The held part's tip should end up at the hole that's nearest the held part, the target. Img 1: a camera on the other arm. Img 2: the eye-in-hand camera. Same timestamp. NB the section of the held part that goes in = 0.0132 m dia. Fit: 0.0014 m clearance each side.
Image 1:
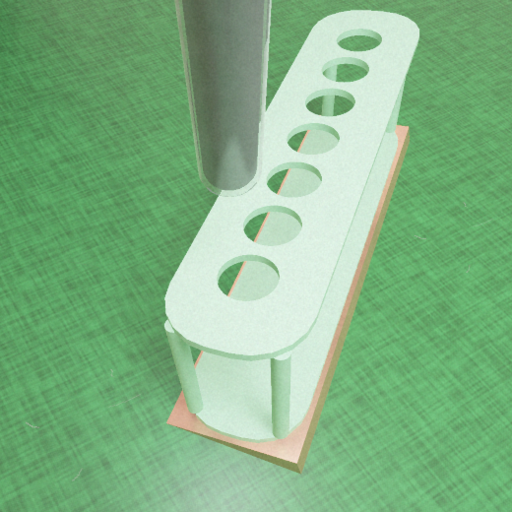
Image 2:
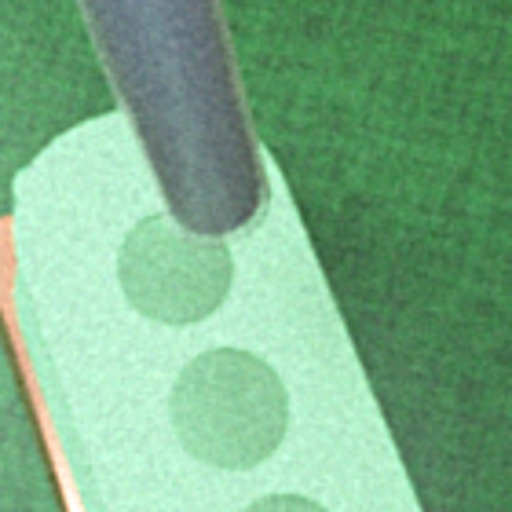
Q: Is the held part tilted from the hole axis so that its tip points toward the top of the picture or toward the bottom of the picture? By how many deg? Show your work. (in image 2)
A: Tip at (216, 200)
30 mm back along its center line: (170, 61)
If it were straight, that would be at (252, 122)
The difference has a component of 67.5 px toward the top of the picture
At about 9.39 px/mm, that's 67.5 / 9.39 = 7.2 mm
Its rear end leans asin(7.2 / 30) = 14° that way, so its tip points toward the bottom of the picture
Final answer: 14 degrees down
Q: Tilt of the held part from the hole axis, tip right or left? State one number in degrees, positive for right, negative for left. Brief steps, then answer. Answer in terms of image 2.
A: Tip at (216, 200)
30 mm back along its center line: (170, 61)
If it were straight, that would be at (252, 122)
The difference has a component of 78.0 px left
At about 9.89 px/mm, that's 78.0 / 9.89 = 7.9 mm
Its rear end leans asin(7.9 / 30) = 15° that way, so its tip points right
Final answer: 15
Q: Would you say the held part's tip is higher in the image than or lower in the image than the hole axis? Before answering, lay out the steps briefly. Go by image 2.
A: Tip at (216, 200), hole at (175, 268)
Gap along the axis ≈ 31.6 mm
Pushed straight in, it lands at (189, 260)
Its miss has a component of 8.1 px toward the top of the picture
Scale that way ≈ 7.23 px/mm
Offset = 8.1 / 7.23 = 1.1 mm
Final answer: Higher
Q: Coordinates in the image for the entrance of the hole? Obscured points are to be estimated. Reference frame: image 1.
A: (248, 277)
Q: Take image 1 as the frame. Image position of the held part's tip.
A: (230, 170)
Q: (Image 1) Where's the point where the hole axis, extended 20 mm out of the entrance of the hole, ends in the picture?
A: (243, 215)
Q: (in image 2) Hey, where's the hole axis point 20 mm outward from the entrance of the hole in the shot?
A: (190, 233)
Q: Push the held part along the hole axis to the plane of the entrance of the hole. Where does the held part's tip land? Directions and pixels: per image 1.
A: (239, 276)
